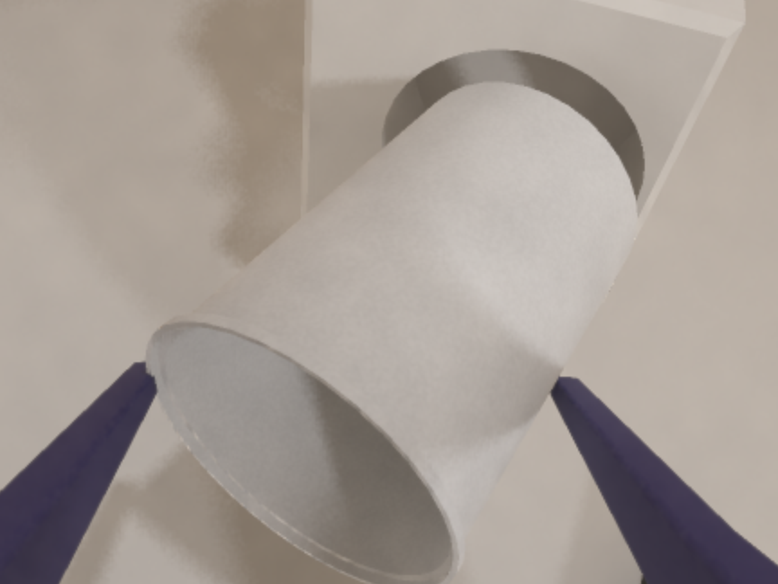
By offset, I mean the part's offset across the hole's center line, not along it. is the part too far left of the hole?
no

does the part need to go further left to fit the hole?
yes

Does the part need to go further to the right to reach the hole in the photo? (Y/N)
N

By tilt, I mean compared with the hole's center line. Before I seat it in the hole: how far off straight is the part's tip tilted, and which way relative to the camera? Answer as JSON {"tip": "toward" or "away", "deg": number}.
{"tip": "away", "deg": 2}

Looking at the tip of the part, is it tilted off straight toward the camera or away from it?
Away

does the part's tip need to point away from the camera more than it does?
no

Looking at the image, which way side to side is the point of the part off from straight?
Right
